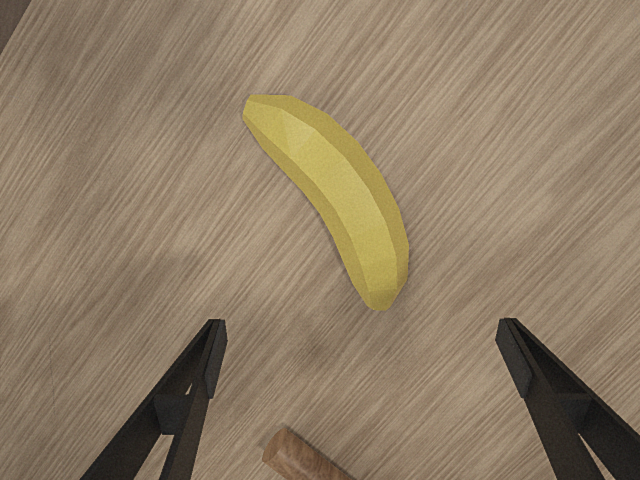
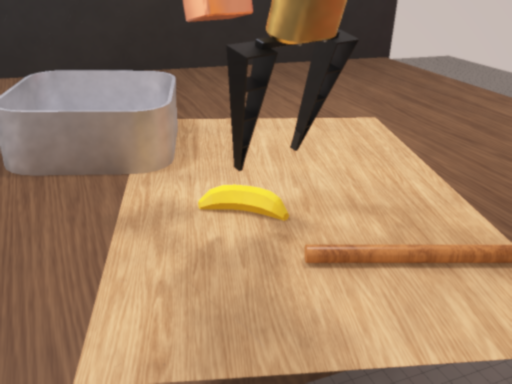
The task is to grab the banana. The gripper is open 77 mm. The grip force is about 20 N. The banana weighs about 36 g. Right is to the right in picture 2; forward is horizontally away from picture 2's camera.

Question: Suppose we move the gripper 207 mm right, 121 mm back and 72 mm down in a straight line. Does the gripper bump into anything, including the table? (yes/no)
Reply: yes
